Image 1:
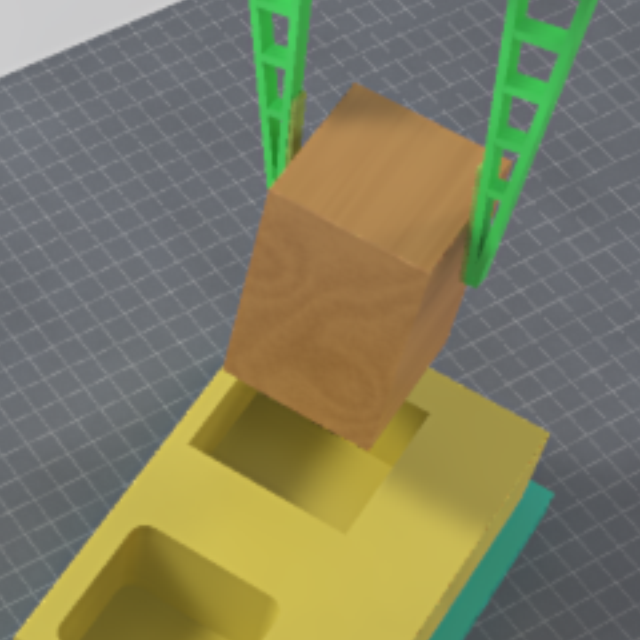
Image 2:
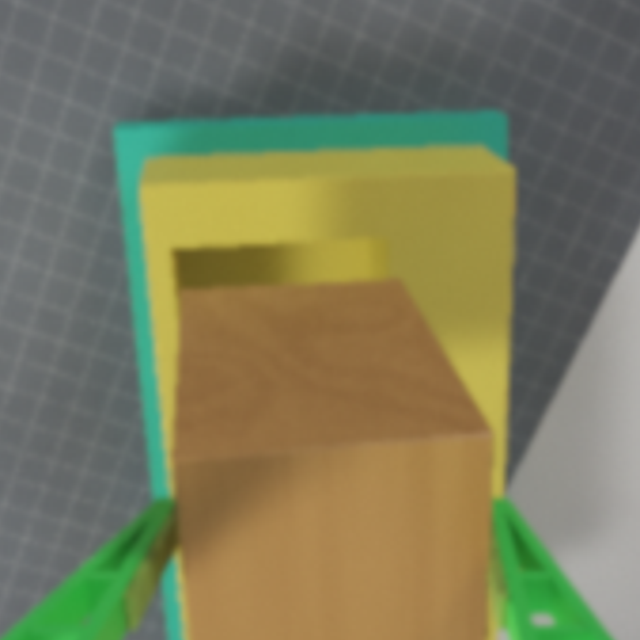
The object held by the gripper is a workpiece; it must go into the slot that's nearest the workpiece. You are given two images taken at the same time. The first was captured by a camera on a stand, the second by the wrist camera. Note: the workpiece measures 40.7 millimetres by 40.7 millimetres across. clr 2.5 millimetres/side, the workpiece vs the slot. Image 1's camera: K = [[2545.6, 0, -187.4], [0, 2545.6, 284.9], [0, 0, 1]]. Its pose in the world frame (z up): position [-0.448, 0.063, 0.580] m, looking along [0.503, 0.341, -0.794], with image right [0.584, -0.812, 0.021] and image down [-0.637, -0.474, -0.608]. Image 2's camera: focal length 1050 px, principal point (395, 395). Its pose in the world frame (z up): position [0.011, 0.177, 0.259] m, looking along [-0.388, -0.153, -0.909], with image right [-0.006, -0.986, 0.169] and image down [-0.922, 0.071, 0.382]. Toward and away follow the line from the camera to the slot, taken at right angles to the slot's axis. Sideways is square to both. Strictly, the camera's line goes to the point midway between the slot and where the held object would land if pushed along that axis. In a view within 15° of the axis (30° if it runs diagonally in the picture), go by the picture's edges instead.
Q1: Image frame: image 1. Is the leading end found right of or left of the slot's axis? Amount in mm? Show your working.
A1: Leading end at (334, 357), slot at (309, 428)
Gap along the axis ≈ 28.9 mm
Pushed straight in, it lands at (313, 423)
Its miss has a component of 2.3 px right
Scale that way ≈ 3.97 px/mm
Offset = 2.3 / 3.97 = 0.6 mm
So: 0.6 mm right
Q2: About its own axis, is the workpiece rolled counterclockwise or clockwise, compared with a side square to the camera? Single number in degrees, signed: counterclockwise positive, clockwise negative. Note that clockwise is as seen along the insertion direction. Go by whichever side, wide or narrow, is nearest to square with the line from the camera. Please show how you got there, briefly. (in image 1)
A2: Across its leading end, its midline runs from (264, 318) to (405, 396)
Square to the camera, that would run from (256, 333) to (413, 381)
So it's rolled about 15° clockwise
So: -15
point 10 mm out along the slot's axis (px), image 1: (316, 406)
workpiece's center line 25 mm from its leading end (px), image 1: (353, 296)
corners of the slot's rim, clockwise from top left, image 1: (275, 328), (430, 413), (345, 535), (187, 444)
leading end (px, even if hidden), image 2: (296, 385)
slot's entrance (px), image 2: (286, 345)
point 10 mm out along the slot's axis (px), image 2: (289, 361)
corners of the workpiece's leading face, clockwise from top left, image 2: (183, 291), (397, 279), (398, 469), (200, 486)
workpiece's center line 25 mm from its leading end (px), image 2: (308, 440)
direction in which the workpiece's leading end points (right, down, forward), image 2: [-0.17, -0.38, 0.91]
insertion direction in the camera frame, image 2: [-0.17, -0.38, 0.91]
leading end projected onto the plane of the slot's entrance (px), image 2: (285, 335)
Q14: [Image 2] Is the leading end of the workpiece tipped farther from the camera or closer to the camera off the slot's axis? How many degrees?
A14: 0 degrees
